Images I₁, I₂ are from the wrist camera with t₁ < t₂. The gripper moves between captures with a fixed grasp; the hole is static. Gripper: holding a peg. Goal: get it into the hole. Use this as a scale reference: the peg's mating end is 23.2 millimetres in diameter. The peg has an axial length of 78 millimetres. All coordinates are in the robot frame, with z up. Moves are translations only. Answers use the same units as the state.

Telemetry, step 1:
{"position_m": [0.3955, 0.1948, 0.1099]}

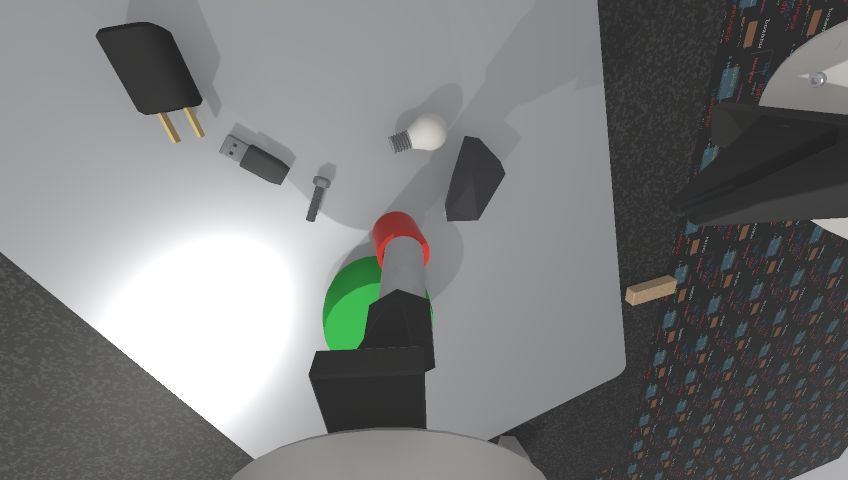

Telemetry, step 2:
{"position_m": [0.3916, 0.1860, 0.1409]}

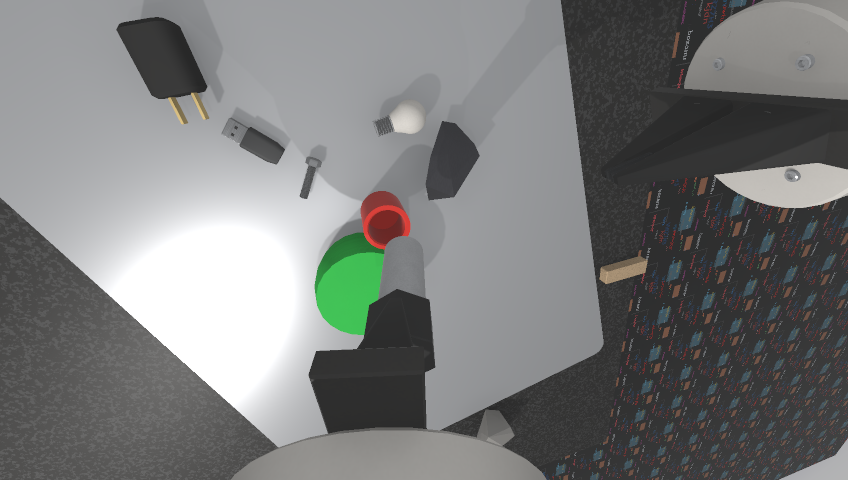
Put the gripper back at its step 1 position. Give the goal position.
[0.3955, 0.1948, 0.1099]
